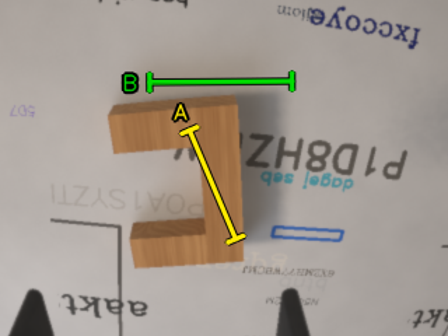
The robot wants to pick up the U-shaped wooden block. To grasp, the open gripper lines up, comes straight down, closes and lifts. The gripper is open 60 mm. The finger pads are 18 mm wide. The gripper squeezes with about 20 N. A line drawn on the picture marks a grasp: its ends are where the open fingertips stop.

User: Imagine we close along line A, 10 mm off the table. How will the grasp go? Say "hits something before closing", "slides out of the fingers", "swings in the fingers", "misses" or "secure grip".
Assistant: hits something before closing
